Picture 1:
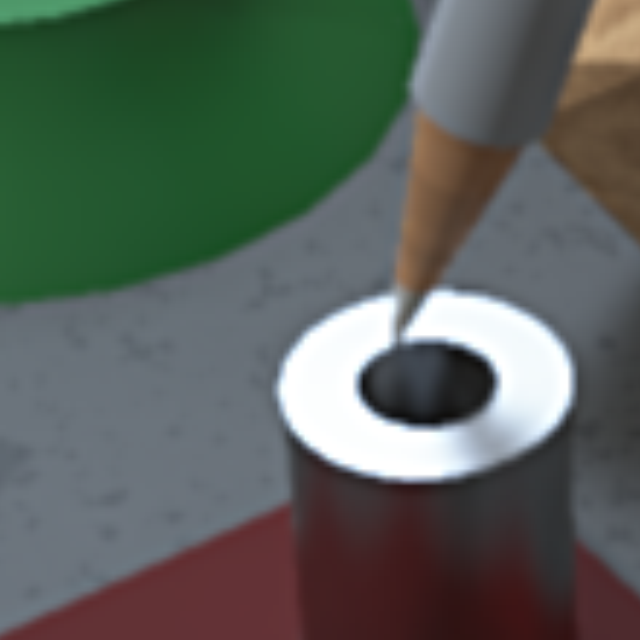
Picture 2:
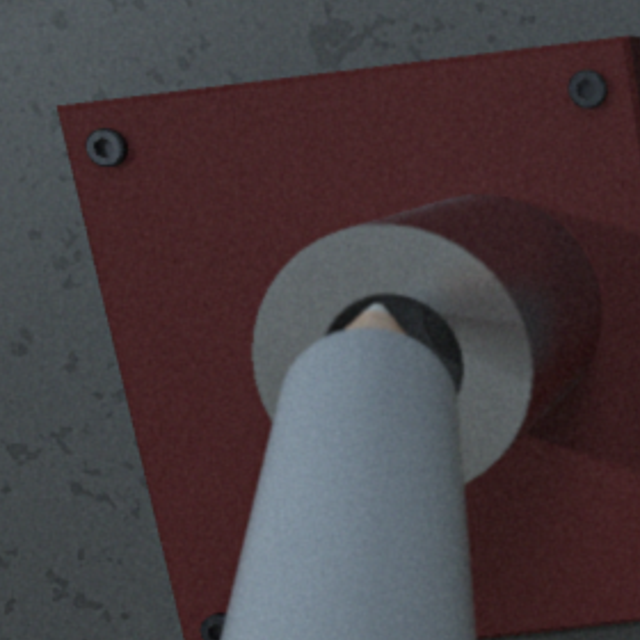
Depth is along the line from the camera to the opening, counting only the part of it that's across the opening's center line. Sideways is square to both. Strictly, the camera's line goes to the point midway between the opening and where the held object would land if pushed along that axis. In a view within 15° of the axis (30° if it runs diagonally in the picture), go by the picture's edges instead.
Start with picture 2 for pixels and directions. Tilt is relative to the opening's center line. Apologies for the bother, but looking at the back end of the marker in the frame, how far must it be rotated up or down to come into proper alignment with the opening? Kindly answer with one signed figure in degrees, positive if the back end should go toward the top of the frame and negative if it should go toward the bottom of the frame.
+14°

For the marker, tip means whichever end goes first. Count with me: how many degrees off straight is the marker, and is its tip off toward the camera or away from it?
12 degrees, away from the camera.

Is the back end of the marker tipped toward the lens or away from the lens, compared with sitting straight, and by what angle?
Toward the lens, 12°

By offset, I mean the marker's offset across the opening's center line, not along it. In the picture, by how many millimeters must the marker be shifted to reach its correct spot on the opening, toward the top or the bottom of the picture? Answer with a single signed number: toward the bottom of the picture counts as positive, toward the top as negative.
+5.3 mm

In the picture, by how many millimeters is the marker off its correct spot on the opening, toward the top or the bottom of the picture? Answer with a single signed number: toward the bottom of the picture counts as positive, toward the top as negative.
-5.3 mm
